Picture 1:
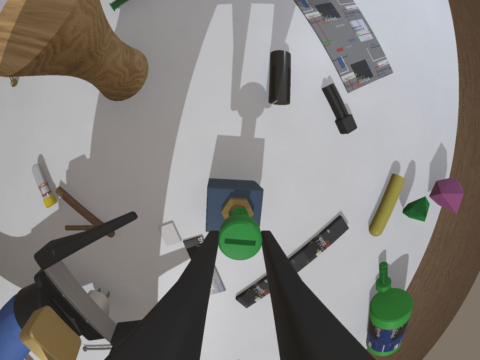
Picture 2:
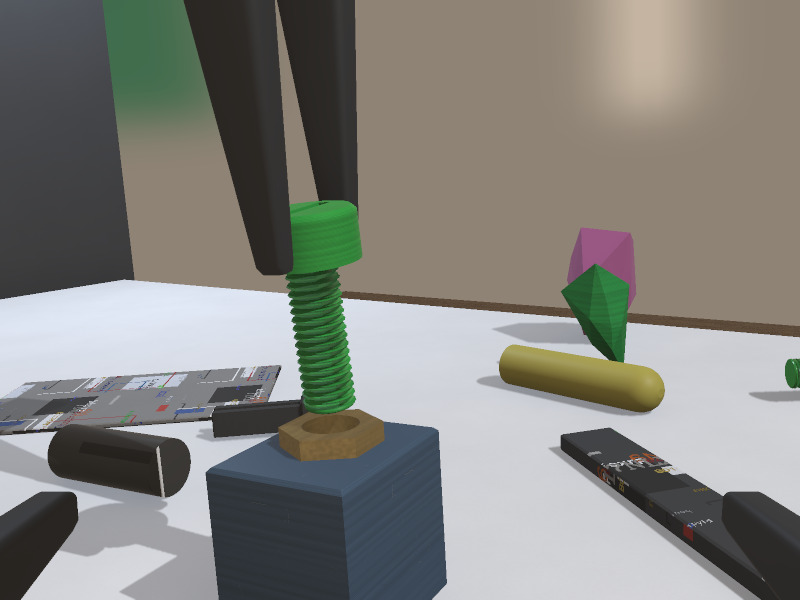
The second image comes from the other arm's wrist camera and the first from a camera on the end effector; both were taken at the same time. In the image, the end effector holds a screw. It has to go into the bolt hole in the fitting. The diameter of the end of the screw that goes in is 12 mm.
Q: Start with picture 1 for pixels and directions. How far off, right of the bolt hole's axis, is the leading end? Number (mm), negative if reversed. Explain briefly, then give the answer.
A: Leading end at (239, 214), bolt hole at (237, 213)
Gap along the axis ≈ 4.2 mm
Pushed straight in, it lands at (239, 212)
Its miss has a component of 1.7 px right
Scale that way ≈ 1.39 px/mm
Offset = 1.7 / 1.39 = 1.2 mm
Answer: 1.2

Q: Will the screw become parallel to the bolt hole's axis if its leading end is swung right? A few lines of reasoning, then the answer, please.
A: Leading end at (239, 214)
30 mm back along its center line: (239, 231)
If it were straight, that would be at (245, 231)
The difference has a component of 5.4 px left
At about 1.76 px/mm, that's 5.4 / 1.76 = 3.1 mm
Its back end leans asin(3.1 / 30) = 6° that way, so its leading end points right
Answer: no

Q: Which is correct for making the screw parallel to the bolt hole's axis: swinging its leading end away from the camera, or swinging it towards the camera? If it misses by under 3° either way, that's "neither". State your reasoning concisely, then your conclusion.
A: If it were straight, the screw would be seen about 20° from end-on
It's seen about 18° from end-on
Its back end leans 20 - 18 = 2° towards the camera, so its leading end points away from the camera
Answer: neither
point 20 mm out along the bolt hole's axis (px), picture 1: (240, 223)
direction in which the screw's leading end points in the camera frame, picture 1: [0.00, -0.16, 0.99]
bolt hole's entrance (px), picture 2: (330, 424)
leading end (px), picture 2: (330, 404)
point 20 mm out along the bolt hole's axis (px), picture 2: (324, 337)
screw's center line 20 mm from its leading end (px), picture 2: (318, 320)
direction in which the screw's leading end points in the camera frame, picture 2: [0.11, 0.96, 0.26]
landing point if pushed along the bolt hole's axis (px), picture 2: (331, 422)
